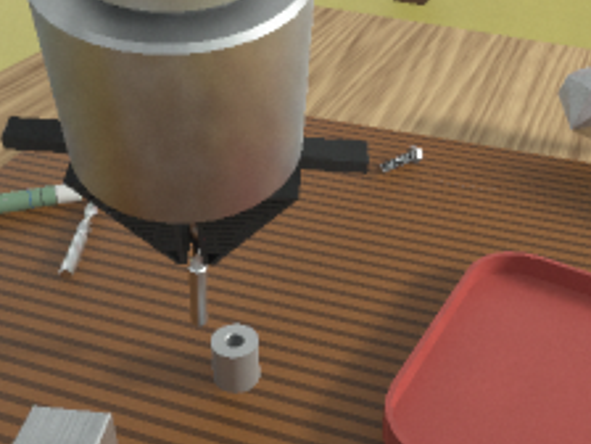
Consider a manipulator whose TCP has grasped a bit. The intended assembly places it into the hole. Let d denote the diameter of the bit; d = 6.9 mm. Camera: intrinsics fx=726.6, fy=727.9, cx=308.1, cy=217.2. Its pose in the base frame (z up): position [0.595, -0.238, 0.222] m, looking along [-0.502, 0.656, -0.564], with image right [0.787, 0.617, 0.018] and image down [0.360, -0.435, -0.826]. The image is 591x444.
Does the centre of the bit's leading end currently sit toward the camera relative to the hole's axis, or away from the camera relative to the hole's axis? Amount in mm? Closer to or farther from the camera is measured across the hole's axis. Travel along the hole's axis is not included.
12.6 mm away

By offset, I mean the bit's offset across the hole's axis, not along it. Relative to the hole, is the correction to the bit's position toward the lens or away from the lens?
Toward the lens

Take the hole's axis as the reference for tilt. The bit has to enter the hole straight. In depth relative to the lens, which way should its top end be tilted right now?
Away from the lens

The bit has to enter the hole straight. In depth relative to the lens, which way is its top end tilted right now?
Toward the lens

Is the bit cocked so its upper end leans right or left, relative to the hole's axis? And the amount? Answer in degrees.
2 deg right

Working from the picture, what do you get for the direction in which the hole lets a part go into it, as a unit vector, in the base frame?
[0.00, 0.00, -1.00]

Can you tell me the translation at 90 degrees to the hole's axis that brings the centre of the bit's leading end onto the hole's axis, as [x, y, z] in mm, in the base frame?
[18.4, 1.2, 0.0]

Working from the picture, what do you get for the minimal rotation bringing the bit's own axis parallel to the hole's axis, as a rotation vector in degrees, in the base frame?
[-1, -4, 0]

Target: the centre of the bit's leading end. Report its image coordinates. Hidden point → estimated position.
(199, 321)

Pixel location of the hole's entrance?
(234, 340)

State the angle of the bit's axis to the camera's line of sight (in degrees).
44

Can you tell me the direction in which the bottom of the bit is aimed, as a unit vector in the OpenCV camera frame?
[-0.07, 0.79, 0.61]

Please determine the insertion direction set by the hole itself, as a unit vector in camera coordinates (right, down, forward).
[-0.02, 0.83, 0.56]

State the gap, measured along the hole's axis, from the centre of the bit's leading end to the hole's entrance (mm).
0.4

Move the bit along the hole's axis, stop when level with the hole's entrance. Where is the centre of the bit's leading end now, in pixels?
(199, 321)

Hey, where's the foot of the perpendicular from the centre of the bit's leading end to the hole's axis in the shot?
(234, 339)
